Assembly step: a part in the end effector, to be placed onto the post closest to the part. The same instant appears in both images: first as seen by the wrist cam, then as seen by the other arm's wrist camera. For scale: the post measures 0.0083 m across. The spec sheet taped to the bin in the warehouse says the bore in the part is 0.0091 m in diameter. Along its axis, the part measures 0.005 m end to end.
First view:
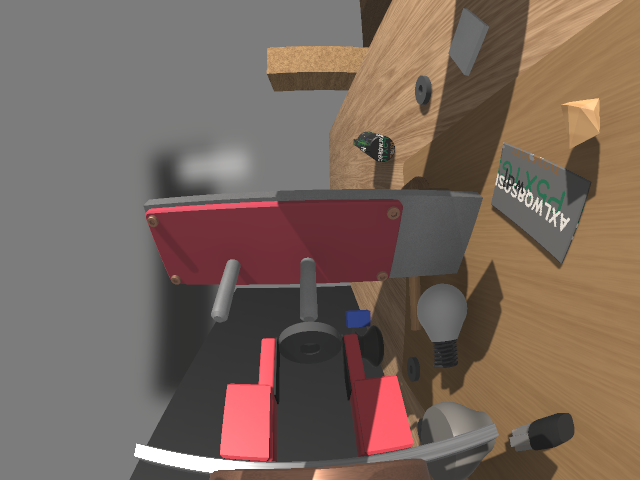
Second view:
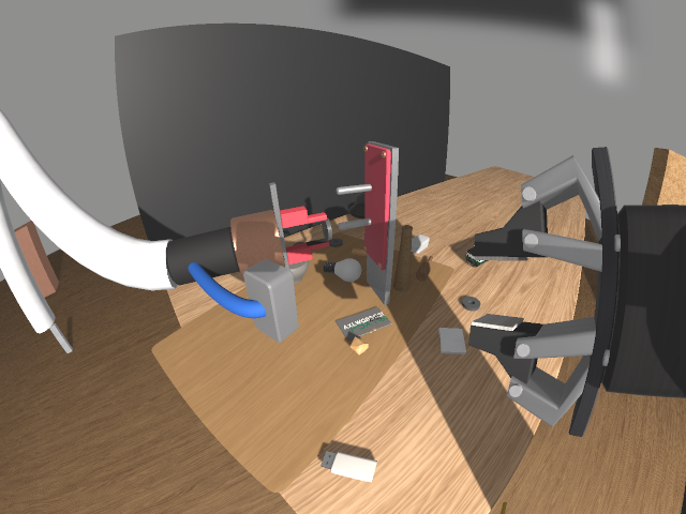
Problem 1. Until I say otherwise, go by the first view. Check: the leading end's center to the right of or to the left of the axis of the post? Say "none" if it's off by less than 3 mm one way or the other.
none

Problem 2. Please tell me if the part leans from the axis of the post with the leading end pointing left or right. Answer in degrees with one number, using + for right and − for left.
-2
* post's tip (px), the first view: (308, 319)
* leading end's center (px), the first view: (309, 339)
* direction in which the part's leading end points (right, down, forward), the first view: [-0.07, -0.57, 0.82]
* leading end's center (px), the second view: (328, 228)
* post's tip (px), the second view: (338, 226)
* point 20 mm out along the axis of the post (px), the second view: (321, 229)
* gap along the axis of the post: 11.0 mm
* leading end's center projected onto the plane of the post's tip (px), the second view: (338, 226)
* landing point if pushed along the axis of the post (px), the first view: (309, 319)

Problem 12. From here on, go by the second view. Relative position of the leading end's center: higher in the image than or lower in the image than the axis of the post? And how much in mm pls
0.2 mm lower
